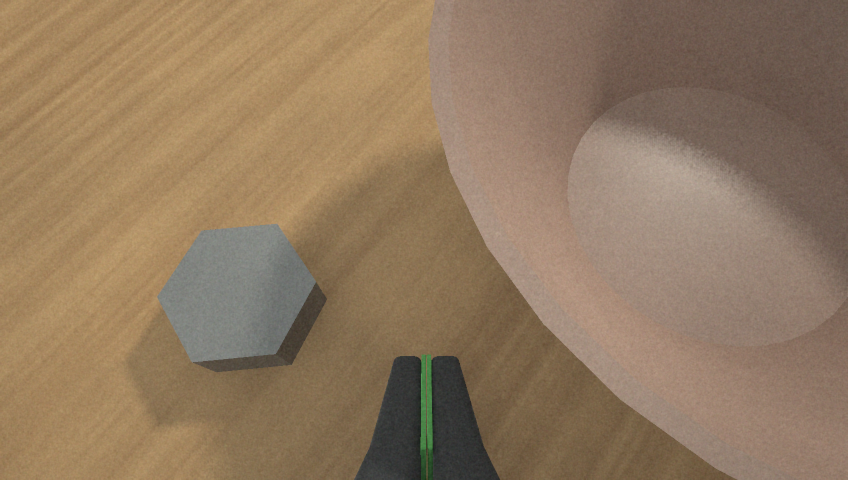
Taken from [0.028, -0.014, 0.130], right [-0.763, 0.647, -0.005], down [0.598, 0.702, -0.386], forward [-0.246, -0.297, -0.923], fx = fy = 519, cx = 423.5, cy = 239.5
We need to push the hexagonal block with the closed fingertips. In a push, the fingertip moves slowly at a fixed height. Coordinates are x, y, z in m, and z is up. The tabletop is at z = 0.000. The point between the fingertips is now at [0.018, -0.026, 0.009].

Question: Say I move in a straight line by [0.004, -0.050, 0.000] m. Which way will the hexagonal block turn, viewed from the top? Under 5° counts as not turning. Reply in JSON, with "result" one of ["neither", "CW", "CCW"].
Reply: {"result": "CCW"}

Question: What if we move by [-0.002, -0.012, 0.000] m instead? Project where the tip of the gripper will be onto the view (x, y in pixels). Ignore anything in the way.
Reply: [400, 334]

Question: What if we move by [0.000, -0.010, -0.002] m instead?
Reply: [398, 347]

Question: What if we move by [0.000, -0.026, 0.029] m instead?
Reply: [336, 251]

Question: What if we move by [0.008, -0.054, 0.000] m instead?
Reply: [265, 233]
